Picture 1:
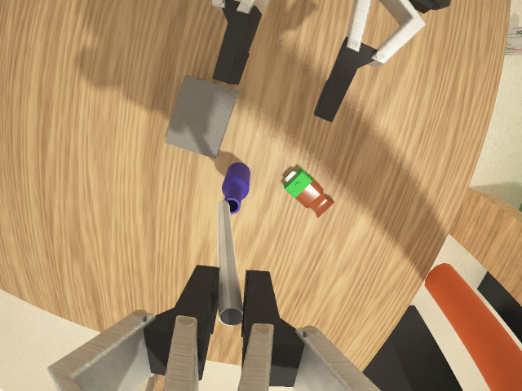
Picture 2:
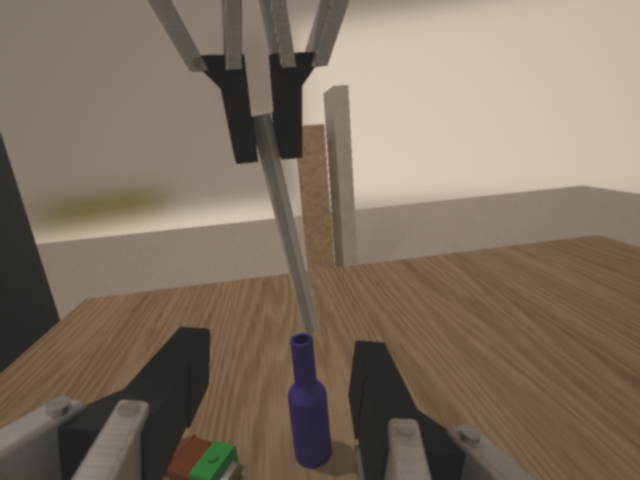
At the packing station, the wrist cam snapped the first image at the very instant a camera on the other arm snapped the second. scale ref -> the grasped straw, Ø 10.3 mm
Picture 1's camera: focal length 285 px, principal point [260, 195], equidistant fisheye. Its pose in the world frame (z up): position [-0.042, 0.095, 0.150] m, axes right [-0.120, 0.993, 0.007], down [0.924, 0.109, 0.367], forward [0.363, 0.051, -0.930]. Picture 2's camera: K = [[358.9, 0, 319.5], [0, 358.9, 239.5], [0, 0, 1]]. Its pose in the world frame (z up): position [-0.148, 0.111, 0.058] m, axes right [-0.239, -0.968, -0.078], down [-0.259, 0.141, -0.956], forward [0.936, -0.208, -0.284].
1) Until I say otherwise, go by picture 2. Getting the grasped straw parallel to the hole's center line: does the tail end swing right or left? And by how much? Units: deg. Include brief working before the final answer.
Leading end at [310, 328]
50 mm back along its center line: [294, 258]
If it were straight, that would be at [303, 253]
The difference has a component of 9.9 px left
At about 1.7 px/mm, that's 9.9 / 1.7 = 5.8 mm
Its tail end leans asin(5.8 / 50) = 7° that way, so its leading end points right
Final answer: right, 7°

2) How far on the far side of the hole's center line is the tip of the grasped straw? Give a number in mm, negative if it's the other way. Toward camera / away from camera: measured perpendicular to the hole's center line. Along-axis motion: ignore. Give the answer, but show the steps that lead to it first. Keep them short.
Picture 2: leading end at [310, 328], hole at [301, 339]
Picture 1: leading end at [223, 206], hole at [231, 206]
Let g be the gap along the axis, d the offset away from picture 2's camera, and s the offset to the right in picture 2
s ≈ 6.8 mm
In picture 2 it looks 6.1 mm out along the axis: 0.85 g + 0.52 d - 0.01 s = 6.1
In picture 1 it looks 1.6 mm out along the axis: 0.41 g + 0.91 d - 0.03 s = 1.6
Solving: g = 8.3 mm, d = -1.8 mm
Final answer: -1.8

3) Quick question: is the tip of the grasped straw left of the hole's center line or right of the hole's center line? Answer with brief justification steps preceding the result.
Leading end at [310, 328], hole at [301, 339]
Gap along the axis ≈ 8.3 mm
Pushed straight in, it lands at [311, 339]
Its miss has a component of 10.5 px right
Scale that way ≈ 1.56 px/mm
Offset = 10.5 / 1.56 = 6.7 mm
Final answer: right

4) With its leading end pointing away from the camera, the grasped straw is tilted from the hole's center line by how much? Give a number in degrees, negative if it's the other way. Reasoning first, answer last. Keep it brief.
If it were straight, the grasped straw would be seen about 60° from end-on
It's seen about 55° from end-on
Its tail end leans 60 - 55 = 5° towards the camera, so its leading end points away from the camera
Final answer: 5

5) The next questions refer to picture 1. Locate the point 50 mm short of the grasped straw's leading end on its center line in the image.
[224, 232]

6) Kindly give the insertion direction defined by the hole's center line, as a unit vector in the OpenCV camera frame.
[-0.01, -0.37, 0.93]

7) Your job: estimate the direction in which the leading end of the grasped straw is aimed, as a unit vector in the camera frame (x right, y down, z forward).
[-0.15, -0.31, 0.94]

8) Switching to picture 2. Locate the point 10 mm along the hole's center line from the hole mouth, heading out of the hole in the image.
[299, 325]

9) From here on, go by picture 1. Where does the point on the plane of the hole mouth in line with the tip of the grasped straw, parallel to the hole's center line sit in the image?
[224, 202]
